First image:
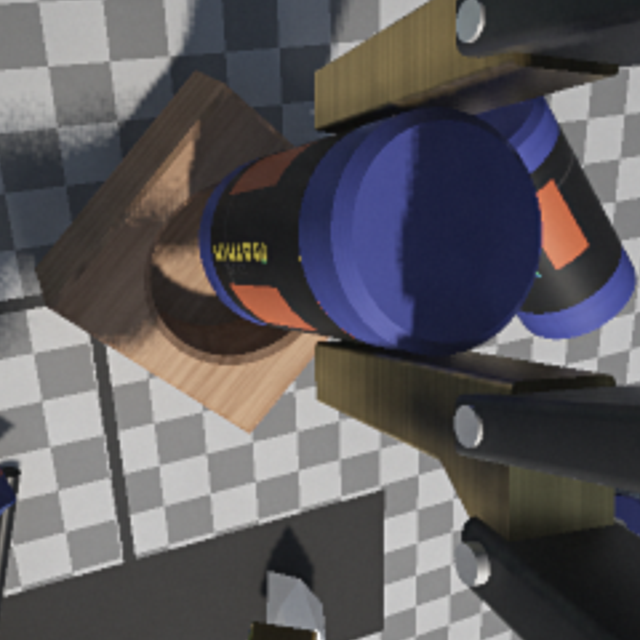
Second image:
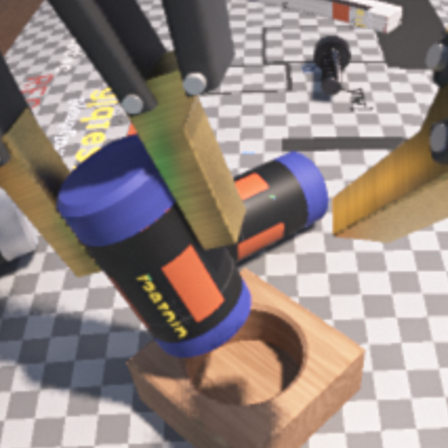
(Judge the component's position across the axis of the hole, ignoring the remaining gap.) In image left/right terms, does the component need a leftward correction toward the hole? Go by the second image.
No
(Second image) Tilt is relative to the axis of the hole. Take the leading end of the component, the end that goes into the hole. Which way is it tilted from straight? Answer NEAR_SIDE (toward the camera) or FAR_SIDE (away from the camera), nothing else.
NEAR_SIDE
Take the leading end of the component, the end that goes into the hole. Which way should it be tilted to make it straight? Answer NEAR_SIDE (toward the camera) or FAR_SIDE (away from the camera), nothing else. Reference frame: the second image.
FAR_SIDE
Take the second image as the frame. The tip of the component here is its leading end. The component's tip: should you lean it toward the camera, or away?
away
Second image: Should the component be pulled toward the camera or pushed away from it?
pulled
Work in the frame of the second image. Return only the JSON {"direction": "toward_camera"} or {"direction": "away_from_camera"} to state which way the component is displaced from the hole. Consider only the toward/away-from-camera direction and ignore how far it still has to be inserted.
{"direction": "away_from_camera"}
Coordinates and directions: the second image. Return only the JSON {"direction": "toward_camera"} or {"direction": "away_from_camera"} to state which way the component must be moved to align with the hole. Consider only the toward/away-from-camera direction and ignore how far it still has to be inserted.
{"direction": "toward_camera"}
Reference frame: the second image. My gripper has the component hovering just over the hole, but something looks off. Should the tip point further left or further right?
Further left.
